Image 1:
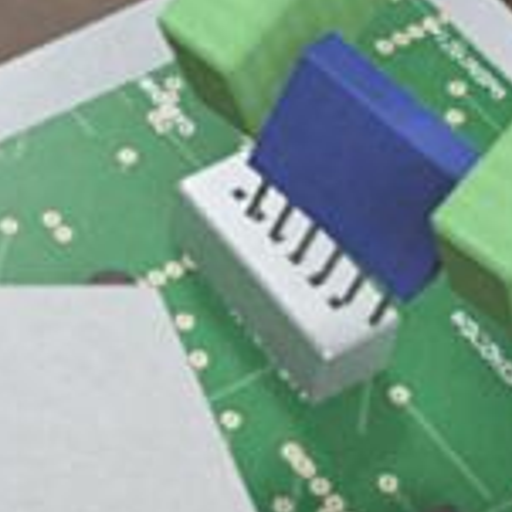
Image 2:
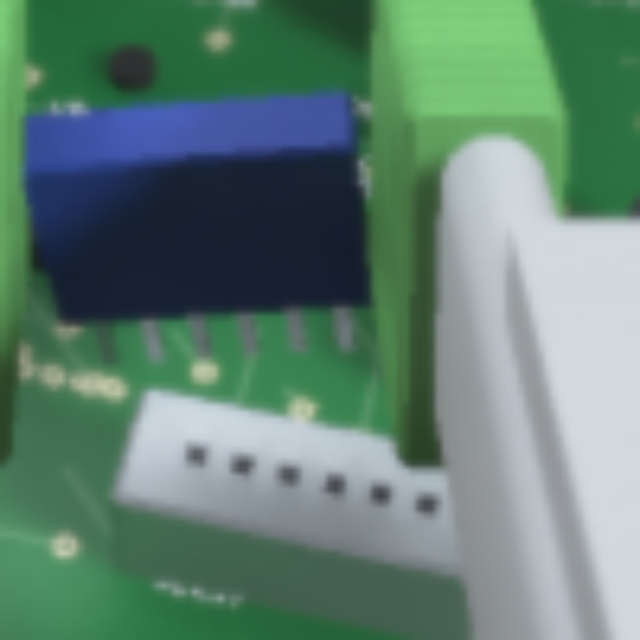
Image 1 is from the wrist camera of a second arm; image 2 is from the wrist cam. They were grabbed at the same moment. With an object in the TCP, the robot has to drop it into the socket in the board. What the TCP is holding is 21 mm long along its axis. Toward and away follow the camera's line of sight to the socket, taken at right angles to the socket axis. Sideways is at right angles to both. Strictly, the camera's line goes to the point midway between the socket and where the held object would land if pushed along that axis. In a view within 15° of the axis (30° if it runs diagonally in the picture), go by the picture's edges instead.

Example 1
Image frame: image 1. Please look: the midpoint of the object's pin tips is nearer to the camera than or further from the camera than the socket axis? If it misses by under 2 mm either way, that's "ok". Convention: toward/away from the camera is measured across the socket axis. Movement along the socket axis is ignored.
nearer

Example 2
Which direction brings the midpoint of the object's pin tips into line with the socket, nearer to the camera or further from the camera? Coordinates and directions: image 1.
further

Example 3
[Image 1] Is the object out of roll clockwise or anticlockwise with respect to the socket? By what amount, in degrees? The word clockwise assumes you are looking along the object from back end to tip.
anticlockwise, 13°

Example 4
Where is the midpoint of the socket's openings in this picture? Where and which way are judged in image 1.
(286, 247)

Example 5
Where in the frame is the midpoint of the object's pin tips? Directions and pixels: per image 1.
(310, 267)

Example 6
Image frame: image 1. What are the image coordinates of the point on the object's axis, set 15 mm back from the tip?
(376, 157)

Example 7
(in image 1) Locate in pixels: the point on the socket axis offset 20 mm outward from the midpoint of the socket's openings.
(324, 93)

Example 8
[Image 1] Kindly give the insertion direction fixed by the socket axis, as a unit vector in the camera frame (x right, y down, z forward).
[0.05, 0.65, 0.75]

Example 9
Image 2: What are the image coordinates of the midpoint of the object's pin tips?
(227, 350)

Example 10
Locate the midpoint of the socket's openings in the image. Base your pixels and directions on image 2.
(311, 478)

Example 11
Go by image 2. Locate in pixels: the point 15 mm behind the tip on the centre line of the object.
(198, 197)

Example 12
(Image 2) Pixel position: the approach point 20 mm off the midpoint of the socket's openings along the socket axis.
(335, 249)

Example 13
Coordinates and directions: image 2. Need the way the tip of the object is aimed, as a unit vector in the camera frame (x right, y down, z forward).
[0.11, 0.62, 0.77]

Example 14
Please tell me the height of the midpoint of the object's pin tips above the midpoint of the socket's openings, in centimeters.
0.6 cm

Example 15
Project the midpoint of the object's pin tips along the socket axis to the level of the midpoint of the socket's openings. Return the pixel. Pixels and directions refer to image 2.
(223, 413)

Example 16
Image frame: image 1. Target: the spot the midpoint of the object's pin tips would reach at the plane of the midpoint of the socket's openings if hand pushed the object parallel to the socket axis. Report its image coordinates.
(299, 309)

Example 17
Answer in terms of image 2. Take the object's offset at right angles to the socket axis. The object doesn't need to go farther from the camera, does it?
No, it doesn't.

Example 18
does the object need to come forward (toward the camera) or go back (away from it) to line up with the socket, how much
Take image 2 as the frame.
forward, 4 mm
